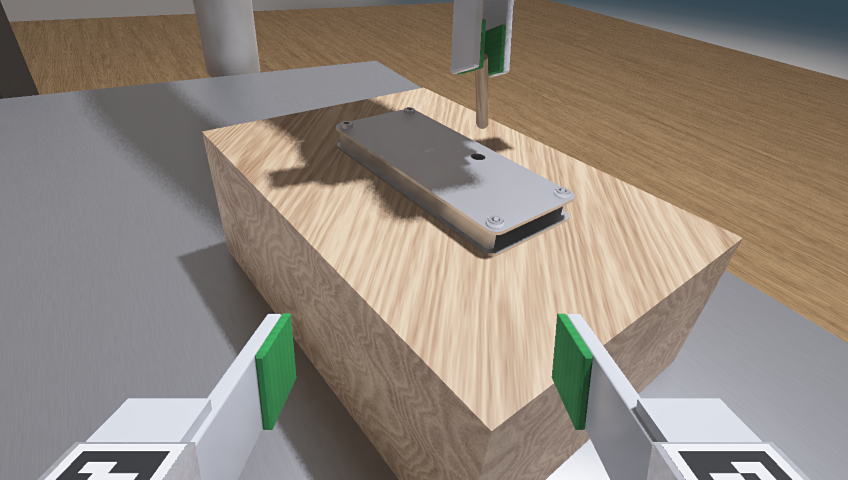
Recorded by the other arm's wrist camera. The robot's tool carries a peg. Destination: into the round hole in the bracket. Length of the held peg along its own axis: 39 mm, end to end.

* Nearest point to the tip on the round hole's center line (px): (481, 134)
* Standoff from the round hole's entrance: 12 mm
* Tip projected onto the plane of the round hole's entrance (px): (479, 149)
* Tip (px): (482, 127)
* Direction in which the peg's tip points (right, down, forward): [0.11, 0.62, 0.78]
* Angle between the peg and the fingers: 45 deg
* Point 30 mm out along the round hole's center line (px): (486, 98)
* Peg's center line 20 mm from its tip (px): (481, 94)
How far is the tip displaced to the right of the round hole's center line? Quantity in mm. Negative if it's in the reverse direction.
0
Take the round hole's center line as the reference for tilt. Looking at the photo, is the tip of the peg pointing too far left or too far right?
It's pointing too far right.
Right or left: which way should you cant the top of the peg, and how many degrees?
Right, 7 degrees
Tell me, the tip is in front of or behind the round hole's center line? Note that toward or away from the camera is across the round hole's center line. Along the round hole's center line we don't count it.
Behind
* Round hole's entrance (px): (478, 156)
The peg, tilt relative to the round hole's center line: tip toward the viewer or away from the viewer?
Away
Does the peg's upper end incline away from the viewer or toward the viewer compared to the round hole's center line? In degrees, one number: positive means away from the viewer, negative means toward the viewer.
-17
